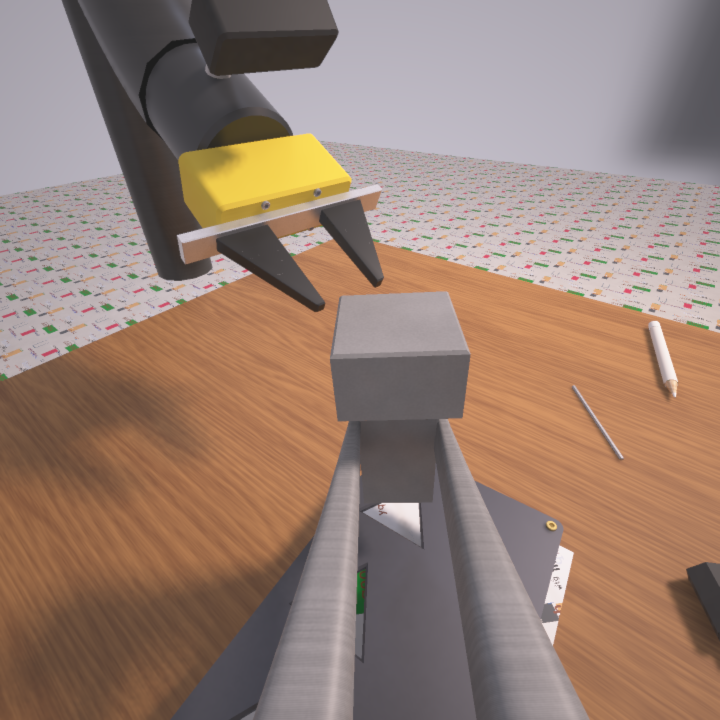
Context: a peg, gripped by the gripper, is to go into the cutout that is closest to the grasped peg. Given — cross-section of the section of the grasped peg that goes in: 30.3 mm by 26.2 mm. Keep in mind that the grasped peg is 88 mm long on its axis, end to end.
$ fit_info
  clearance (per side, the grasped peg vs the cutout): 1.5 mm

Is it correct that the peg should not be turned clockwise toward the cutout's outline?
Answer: No
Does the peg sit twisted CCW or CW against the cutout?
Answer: It sits twisted 32.0° CCW.
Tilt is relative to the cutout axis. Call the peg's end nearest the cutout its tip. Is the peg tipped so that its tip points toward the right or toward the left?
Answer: Its tip points toward the right.
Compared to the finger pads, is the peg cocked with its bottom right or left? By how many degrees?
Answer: 2.7° right
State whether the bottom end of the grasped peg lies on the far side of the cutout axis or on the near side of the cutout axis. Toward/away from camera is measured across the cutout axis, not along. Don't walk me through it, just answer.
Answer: Near side
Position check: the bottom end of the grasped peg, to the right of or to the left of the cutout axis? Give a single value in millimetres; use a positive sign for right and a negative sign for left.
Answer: -2
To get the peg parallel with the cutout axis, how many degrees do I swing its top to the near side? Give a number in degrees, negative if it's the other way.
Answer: 1.3
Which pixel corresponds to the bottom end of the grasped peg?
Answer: (397, 486)
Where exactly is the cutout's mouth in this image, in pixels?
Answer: (399, 511)
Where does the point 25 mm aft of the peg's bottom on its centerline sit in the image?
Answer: (396, 449)
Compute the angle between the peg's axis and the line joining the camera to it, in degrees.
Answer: 36.7
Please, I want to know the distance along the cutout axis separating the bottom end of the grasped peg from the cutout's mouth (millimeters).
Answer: 29
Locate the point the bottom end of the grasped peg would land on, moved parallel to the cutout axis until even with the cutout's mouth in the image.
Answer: (394, 520)
